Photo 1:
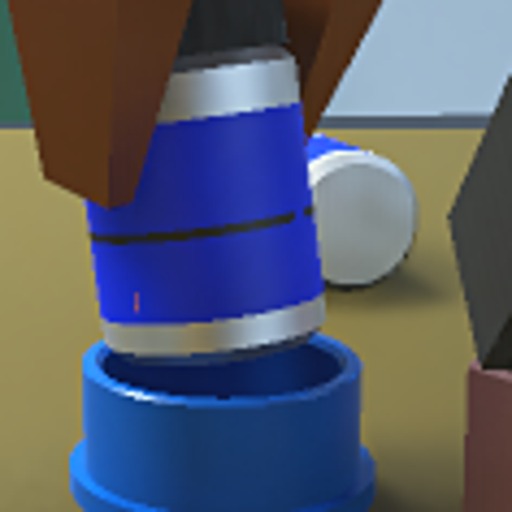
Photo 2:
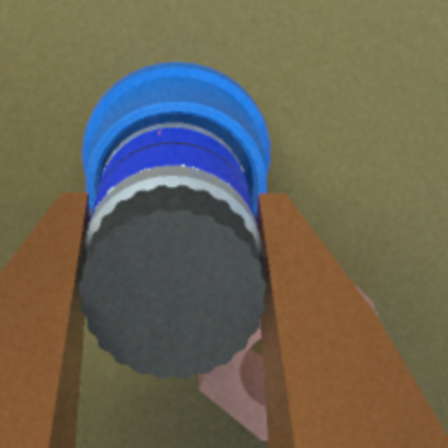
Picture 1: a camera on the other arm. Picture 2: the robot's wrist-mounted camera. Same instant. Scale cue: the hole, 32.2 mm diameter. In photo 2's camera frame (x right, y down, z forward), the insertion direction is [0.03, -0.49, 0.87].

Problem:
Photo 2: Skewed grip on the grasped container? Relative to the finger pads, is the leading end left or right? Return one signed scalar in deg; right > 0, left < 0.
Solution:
0.0

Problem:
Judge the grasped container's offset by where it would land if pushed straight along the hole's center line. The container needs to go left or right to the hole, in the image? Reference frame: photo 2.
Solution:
Right

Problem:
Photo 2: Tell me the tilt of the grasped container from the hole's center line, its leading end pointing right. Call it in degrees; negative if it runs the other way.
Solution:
-0.1

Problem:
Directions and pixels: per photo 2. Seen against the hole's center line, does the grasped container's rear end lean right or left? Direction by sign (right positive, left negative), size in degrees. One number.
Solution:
0.1

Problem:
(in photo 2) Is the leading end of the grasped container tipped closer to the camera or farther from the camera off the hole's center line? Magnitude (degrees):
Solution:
8.8° farther

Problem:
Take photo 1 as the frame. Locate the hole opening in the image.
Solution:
(219, 357)

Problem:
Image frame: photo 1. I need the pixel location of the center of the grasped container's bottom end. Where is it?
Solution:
(216, 343)

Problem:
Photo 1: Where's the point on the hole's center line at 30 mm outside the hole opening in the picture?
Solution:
(218, 140)

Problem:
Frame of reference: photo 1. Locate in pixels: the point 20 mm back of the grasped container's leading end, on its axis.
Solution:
(197, 198)

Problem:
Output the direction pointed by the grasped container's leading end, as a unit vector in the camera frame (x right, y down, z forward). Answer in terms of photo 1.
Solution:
[0.14, 0.99, 0.09]

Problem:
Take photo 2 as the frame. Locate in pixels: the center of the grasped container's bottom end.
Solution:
(173, 191)

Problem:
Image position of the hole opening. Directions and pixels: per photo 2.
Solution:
(176, 187)

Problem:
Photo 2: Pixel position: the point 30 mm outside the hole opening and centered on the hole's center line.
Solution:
(176, 263)

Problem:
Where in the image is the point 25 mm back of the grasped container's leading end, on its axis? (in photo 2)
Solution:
(172, 235)

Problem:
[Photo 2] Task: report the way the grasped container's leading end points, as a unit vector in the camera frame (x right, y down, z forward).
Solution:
[0.03, -0.35, 0.93]

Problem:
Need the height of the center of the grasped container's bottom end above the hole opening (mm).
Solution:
2.1

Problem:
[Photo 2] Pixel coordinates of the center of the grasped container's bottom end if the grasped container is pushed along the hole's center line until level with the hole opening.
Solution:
(173, 186)

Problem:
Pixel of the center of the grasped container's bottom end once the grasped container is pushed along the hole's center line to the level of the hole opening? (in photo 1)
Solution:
(216, 358)

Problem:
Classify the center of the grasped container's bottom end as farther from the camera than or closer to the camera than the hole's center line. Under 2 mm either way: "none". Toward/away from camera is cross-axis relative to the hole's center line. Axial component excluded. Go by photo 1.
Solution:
none

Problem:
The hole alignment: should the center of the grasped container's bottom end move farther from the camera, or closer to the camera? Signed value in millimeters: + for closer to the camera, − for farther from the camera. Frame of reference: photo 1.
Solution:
-0.4
